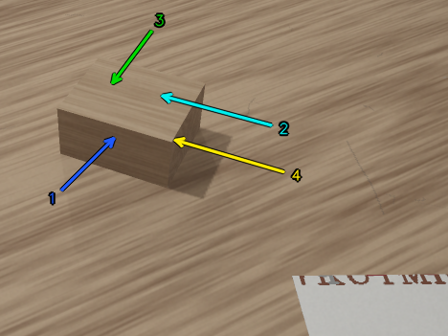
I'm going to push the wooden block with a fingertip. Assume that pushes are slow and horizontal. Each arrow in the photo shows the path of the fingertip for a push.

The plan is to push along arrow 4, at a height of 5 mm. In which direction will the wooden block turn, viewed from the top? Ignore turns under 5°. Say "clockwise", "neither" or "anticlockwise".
neither
